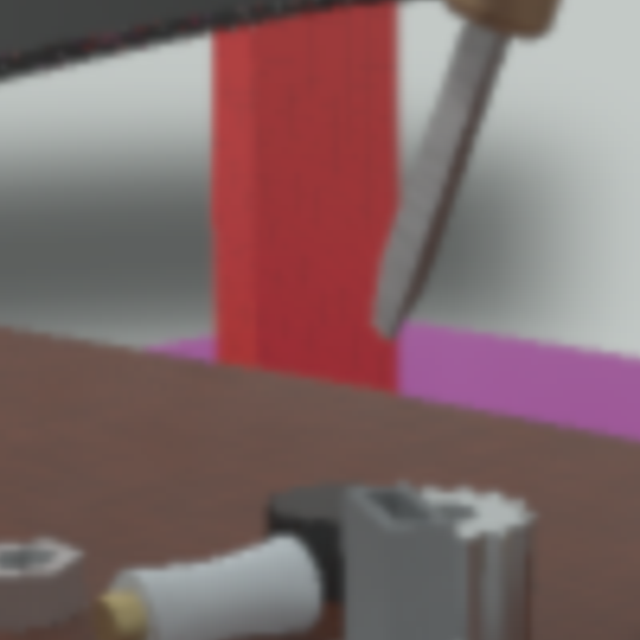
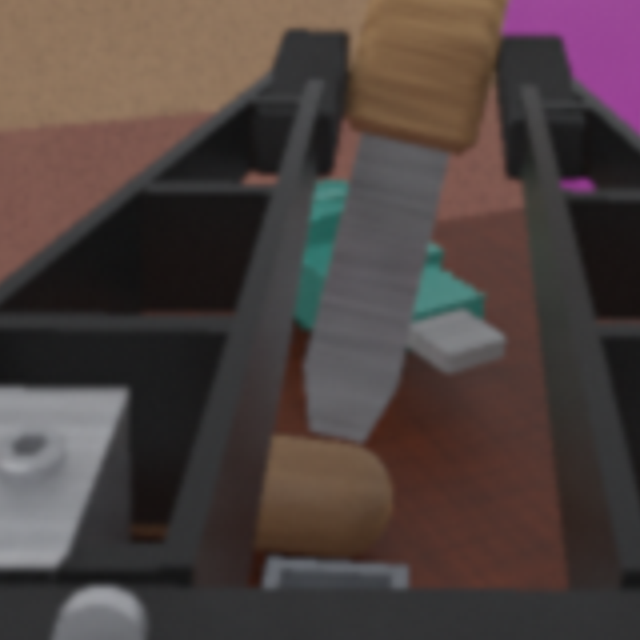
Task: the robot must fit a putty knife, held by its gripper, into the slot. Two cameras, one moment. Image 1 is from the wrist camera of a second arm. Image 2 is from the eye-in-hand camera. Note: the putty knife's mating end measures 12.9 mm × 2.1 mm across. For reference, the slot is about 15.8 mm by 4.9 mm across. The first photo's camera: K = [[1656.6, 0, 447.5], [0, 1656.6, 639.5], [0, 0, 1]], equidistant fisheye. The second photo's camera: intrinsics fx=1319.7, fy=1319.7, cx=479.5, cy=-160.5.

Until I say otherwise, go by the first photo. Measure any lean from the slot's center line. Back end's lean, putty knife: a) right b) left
a

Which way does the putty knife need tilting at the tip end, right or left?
Right

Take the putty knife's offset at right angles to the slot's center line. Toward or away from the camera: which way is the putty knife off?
Away from the camera

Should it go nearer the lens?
Yes

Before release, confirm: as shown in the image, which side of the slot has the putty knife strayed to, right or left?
Left

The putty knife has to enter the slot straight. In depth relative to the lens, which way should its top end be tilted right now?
Away from the lens

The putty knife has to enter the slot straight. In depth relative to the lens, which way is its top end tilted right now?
Toward the lens
